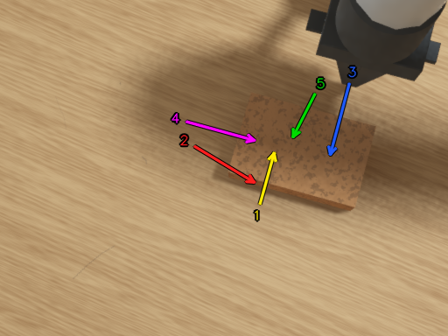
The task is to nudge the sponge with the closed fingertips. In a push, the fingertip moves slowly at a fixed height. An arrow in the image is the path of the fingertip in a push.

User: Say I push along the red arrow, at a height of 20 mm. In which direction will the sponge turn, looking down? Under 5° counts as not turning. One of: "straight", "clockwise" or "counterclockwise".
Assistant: counterclockwise
